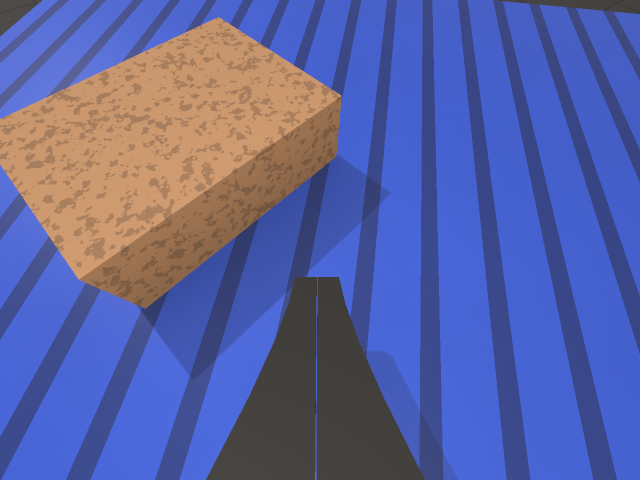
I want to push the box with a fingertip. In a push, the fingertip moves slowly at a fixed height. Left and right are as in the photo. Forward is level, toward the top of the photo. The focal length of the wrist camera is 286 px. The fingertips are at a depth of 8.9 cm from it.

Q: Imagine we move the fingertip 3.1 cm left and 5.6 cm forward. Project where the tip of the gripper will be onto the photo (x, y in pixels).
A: [239, 155]

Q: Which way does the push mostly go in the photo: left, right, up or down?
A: up

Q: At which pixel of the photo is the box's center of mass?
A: [186, 145]

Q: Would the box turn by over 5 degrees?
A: Yes

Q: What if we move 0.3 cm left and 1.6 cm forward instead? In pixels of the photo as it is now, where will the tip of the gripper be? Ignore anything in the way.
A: [307, 244]
